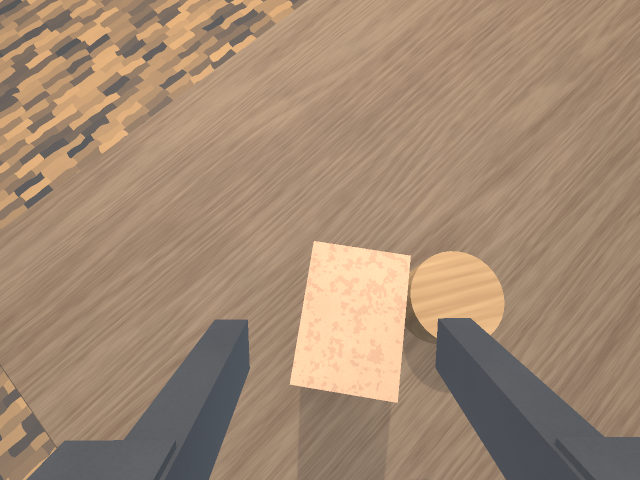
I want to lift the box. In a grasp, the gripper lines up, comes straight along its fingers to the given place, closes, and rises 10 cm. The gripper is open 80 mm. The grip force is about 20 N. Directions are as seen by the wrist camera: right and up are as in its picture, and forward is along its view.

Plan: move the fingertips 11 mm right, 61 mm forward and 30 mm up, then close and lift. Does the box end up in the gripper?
Yes

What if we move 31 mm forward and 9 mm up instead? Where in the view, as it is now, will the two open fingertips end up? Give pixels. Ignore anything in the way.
[261, 308] and [415, 307]

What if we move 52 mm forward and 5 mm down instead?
[267, 324] and [405, 323]

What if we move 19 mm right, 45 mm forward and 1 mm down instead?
[299, 321] and [442, 320]

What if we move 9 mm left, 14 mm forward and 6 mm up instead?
[235, 322] and [406, 321]

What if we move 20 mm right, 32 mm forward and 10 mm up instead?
[300, 305] and [453, 304]

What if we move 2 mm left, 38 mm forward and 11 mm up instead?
[259, 301] and [407, 301]
